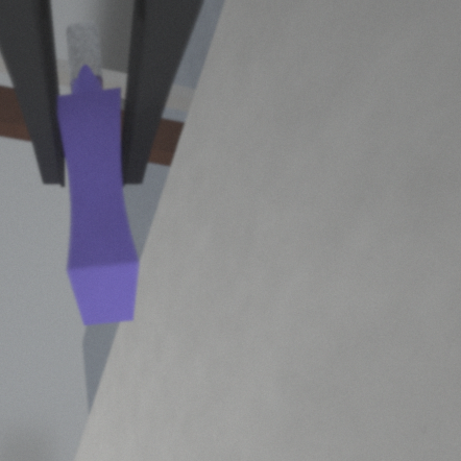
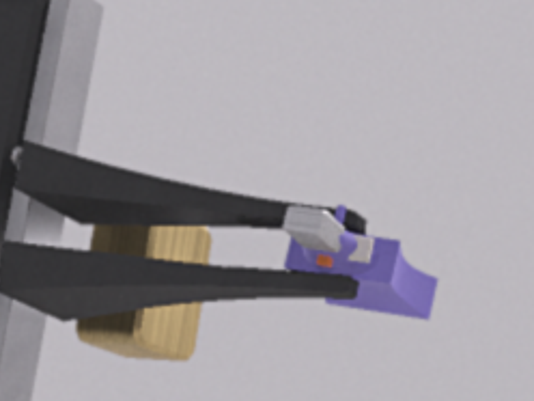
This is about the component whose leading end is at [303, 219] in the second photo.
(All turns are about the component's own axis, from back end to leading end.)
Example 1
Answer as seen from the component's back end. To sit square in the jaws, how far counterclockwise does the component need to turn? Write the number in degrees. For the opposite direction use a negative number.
-4
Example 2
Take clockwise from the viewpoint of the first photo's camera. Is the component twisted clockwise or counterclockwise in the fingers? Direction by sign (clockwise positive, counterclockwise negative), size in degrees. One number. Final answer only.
-4
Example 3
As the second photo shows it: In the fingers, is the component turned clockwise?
yes
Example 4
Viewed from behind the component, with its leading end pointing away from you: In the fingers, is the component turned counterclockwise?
yes
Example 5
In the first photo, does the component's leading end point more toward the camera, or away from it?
away
